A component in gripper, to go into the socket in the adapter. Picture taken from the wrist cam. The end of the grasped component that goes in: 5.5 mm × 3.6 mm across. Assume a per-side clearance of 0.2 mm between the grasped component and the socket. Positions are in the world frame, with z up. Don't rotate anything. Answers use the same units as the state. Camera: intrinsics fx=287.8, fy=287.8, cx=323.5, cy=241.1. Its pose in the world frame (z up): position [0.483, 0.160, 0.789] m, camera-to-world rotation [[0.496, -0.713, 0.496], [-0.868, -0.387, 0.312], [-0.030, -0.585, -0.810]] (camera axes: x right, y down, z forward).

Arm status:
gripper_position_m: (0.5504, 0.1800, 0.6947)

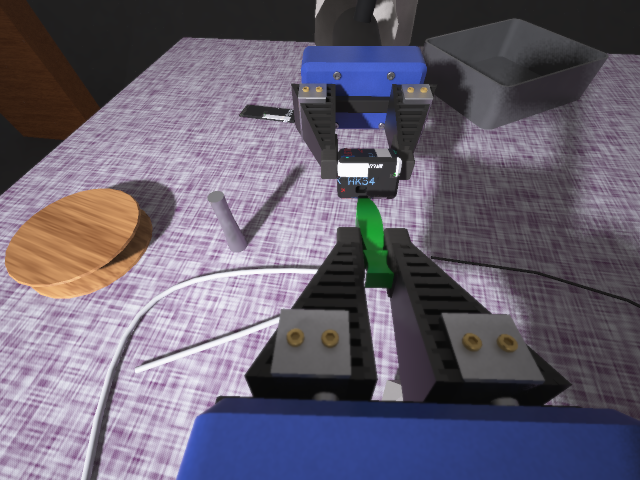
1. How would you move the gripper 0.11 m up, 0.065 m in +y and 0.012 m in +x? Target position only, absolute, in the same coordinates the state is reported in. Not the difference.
(0.5624, 0.2450, 0.8047)
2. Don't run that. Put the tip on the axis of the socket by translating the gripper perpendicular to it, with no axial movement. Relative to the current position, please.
(0.0000, 0.0000, 0.0001)
